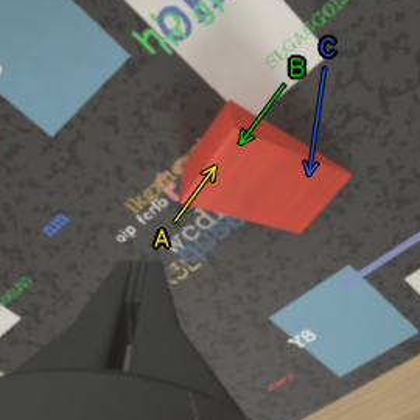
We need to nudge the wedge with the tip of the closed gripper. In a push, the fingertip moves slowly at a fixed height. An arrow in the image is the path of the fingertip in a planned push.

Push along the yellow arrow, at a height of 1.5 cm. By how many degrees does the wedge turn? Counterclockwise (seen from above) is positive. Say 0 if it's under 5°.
-28
